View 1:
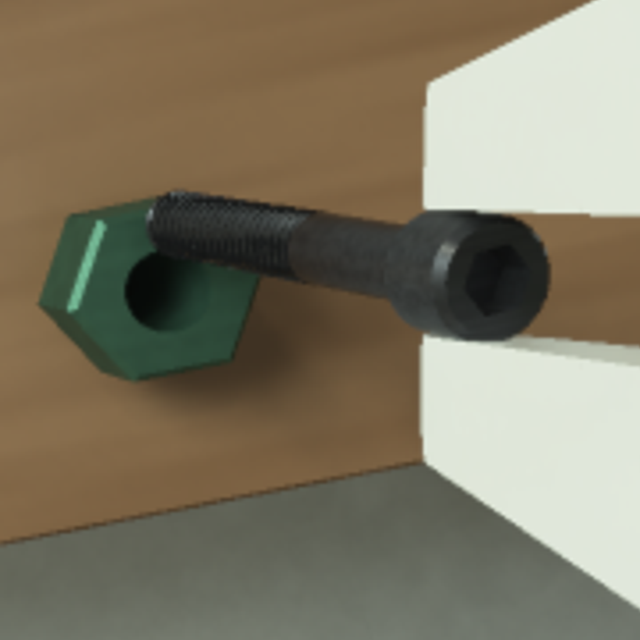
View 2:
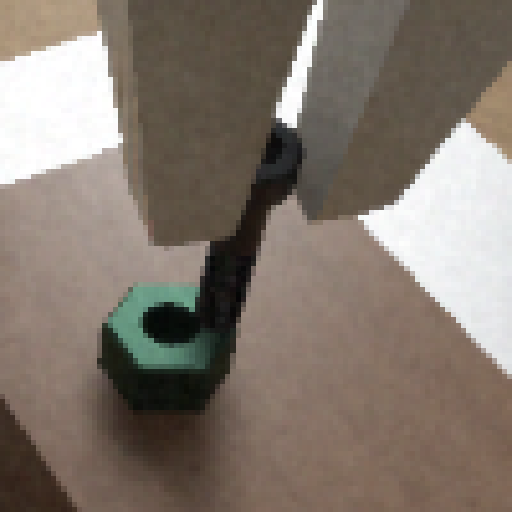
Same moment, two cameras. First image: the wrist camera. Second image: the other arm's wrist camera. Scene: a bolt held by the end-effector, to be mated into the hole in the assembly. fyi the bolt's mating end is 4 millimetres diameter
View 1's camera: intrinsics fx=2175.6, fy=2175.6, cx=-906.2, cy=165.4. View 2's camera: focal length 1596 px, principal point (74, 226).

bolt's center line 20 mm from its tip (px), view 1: (430, 268)

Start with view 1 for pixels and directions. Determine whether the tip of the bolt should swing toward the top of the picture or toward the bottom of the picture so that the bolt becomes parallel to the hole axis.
down

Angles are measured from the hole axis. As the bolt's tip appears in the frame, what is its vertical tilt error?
Tip tilted up
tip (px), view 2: (217, 312)
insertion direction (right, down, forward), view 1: [0.09, -0.02, 1.00]

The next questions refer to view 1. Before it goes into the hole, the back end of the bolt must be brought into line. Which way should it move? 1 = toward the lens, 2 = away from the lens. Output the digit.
1

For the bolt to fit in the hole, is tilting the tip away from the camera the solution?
Yes
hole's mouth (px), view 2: (170, 324)
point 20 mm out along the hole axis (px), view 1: (329, 321)
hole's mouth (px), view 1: (167, 291)
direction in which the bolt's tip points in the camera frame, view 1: [-0.13, -0.08, 0.99]
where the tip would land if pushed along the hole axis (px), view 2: (216, 316)
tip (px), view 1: (175, 223)

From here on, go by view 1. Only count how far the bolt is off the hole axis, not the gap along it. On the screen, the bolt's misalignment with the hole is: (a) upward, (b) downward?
(a) upward
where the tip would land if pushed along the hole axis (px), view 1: (171, 222)
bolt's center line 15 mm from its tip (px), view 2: (242, 216)

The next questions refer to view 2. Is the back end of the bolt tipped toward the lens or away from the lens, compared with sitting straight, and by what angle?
Toward the lens, 13.2°

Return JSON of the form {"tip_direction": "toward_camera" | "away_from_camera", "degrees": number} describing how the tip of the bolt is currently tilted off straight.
{"tip_direction": "away_from_camera", "degrees": 13.2}
